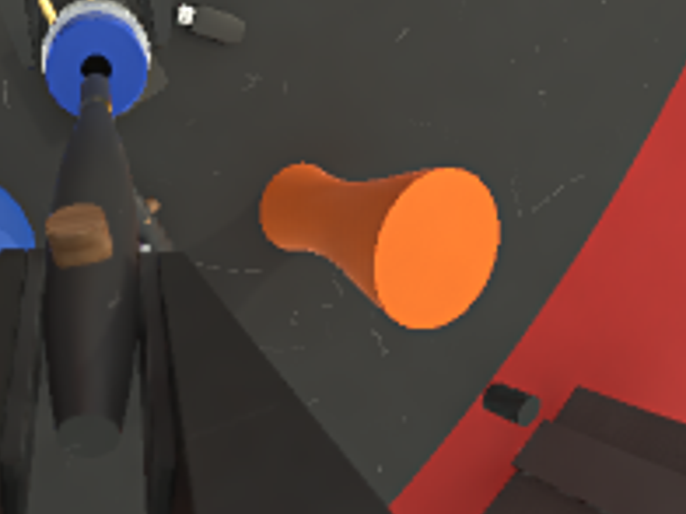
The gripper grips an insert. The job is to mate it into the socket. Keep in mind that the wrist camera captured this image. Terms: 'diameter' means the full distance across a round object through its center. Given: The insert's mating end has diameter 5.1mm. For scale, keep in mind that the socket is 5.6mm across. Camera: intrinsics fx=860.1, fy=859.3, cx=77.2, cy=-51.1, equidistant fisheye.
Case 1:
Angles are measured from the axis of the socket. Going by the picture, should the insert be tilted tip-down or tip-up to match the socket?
tip-down

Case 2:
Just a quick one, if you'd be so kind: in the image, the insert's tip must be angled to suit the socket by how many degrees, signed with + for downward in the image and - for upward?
+12°

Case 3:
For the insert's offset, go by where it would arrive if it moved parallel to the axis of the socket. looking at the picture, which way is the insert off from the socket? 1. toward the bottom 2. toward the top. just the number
1

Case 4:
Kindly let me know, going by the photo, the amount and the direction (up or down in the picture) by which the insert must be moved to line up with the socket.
Up, 2.1 mm

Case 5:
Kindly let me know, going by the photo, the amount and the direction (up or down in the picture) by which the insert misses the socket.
Down, 2.1 mm
